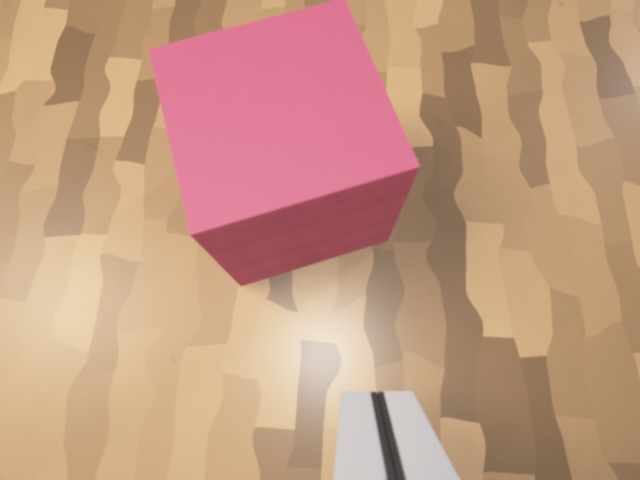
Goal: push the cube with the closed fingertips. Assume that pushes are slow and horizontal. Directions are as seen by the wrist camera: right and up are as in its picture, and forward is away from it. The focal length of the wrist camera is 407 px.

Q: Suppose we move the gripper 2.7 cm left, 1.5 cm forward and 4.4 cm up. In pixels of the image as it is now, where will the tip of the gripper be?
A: (260, 238)

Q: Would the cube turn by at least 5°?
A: Yes.

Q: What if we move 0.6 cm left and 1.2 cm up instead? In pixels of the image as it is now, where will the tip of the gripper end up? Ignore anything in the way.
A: (349, 383)

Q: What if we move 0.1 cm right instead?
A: (382, 440)
